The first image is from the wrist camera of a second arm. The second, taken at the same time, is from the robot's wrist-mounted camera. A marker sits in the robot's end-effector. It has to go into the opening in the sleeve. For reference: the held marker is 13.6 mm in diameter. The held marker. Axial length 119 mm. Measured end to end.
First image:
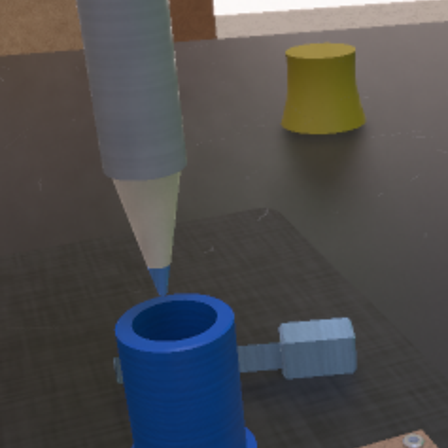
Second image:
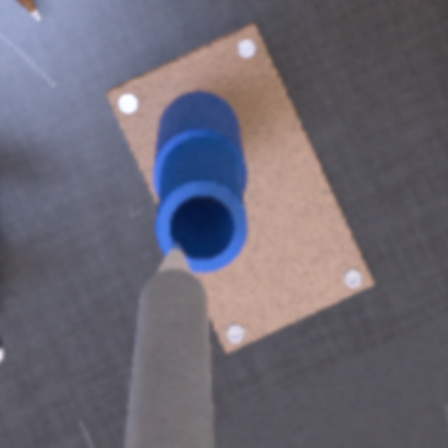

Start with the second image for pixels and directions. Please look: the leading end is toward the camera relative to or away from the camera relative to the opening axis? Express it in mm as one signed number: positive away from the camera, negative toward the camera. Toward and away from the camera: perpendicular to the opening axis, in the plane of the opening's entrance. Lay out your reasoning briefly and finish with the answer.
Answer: The second image: leading end at (175, 245), opening at (201, 227)
The first image: leading end at (162, 293), opening at (174, 319)
Let g be the gap along the axis, d the offset away from the second image's camera, and s the offset to the right in the second image
s ≈ -6.1 mm
In the second image it looks 3.5 mm out along the axis: 0.42 g + 0.91 d + 0.03 s = 3.5
In the first image it looks 4.8 mm out along the axis: 0.88 g - 0.12 d + 0.46 s = 4.8
Solving: g = 8.7 mm, d = 0.1 mm
Final answer: 0.1

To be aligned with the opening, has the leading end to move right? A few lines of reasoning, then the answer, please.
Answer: Leading end at (175, 245), opening at (201, 227)
Gap along the axis ≈ 8.6 mm
Pushed straight in, it lands at (176, 228)
Its miss has a component of 25.7 px left
Scale that way ≈ 4.21 px/mm
Offset = 25.7 / 4.21 = 6.1 mm
Final answer: yes

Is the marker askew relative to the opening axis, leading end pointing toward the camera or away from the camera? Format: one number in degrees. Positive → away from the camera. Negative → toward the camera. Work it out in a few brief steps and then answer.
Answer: If it were straight, the marker would be seen about 26° from end-on
It's seen about 26° from end-on
Its back end leans 26 - 26 = 0°
Final answer: 0
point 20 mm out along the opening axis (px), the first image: (161, 220)
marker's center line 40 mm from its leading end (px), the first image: (131, 65)
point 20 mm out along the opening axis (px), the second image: (203, 271)
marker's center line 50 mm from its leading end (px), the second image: (171, 390)
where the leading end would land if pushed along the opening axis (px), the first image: (168, 336)
